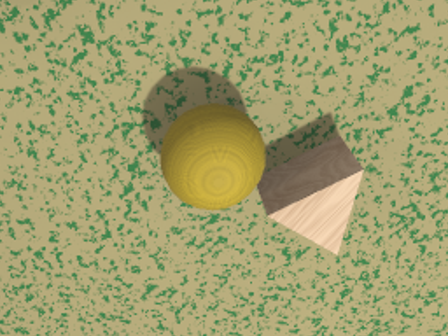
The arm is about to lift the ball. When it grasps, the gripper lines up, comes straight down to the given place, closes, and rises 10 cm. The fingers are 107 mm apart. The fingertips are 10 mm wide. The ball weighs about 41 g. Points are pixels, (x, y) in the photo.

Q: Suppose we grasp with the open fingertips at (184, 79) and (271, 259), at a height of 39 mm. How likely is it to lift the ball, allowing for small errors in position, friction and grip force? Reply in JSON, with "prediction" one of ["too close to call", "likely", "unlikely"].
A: {"prediction": "too close to call"}
